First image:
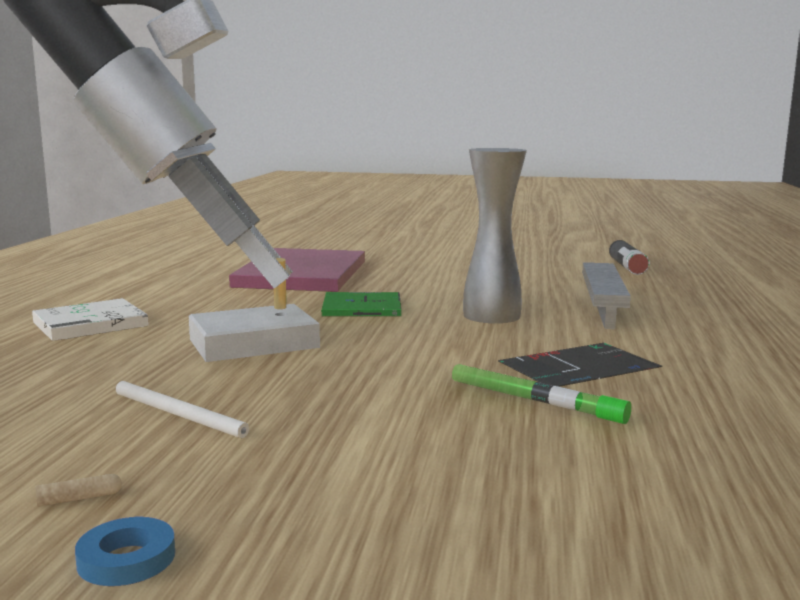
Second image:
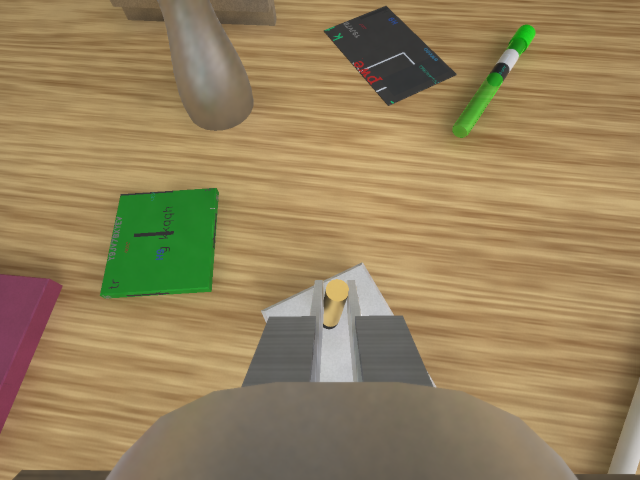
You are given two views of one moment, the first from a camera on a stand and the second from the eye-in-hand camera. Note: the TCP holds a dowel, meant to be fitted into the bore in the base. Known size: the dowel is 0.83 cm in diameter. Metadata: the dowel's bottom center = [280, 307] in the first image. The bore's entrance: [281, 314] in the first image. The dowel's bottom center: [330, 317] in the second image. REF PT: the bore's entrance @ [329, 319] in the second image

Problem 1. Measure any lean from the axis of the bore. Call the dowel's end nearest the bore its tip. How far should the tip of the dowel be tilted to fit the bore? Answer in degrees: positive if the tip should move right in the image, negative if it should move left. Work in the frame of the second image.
+5°

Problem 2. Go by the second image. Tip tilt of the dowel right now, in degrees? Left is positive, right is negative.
+5°
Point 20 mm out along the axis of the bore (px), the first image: [280, 285]
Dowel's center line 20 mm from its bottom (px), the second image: [334, 302]
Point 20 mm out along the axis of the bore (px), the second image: [328, 306]
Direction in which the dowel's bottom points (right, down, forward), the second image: [-0.05, 0.46, 0.89]
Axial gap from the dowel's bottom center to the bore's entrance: 5 mm
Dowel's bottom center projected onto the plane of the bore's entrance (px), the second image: [330, 320]
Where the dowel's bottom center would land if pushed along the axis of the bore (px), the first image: [280, 314]
